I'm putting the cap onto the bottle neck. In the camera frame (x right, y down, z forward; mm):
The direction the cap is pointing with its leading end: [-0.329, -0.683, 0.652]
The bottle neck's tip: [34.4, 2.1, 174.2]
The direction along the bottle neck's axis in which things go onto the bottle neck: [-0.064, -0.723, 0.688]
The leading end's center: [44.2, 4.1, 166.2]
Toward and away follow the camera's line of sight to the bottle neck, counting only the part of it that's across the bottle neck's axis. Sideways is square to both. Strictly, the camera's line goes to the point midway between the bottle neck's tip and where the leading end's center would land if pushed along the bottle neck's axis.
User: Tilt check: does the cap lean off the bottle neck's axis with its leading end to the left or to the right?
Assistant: Left

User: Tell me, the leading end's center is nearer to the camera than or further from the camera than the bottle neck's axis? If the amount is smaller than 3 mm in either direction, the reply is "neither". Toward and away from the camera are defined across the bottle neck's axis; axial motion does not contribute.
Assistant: neither

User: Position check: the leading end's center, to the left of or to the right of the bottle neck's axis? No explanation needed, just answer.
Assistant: Right
